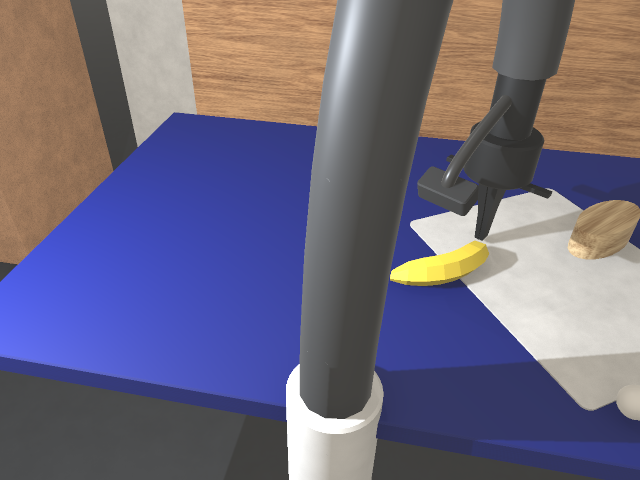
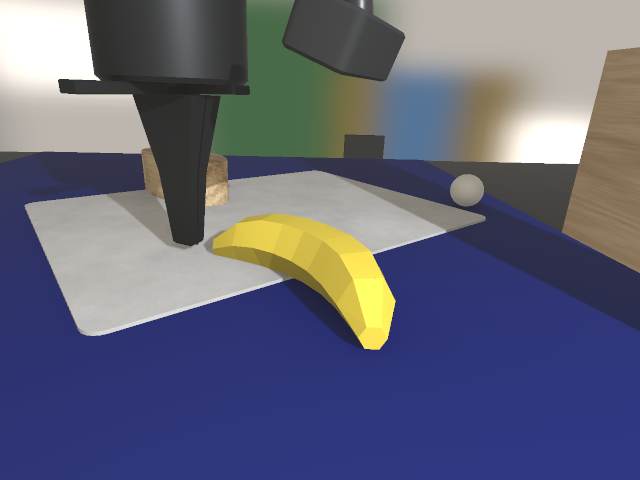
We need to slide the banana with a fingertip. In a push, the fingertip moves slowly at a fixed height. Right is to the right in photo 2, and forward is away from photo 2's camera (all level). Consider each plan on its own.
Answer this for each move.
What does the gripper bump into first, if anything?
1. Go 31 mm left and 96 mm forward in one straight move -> Nothing
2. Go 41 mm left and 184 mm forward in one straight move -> The oval block
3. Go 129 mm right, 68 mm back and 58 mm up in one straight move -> The banana
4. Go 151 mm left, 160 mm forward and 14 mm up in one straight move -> Nothing
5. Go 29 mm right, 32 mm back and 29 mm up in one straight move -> Nothing
